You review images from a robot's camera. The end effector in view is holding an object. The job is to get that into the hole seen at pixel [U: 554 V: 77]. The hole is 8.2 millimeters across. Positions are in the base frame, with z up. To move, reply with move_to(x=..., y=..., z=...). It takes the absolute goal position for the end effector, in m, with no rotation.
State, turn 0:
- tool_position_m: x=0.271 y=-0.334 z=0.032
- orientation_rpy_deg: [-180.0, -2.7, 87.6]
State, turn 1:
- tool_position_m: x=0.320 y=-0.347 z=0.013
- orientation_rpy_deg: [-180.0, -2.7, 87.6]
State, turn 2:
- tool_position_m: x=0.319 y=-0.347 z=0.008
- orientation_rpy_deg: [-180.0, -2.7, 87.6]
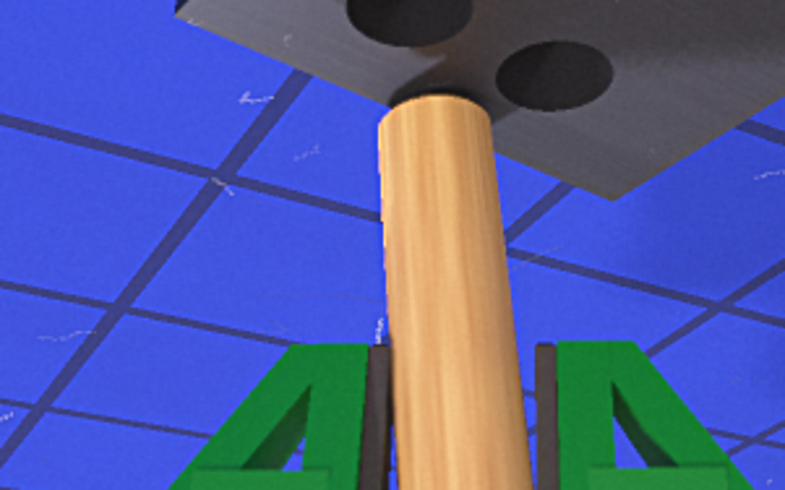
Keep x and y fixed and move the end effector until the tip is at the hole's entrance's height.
move_to(x=0.319, y=-0.347, z=0.007)
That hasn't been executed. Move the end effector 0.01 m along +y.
move_to(x=0.319, y=-0.337, z=0.008)
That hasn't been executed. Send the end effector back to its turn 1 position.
move_to(x=0.320, y=-0.347, z=0.013)
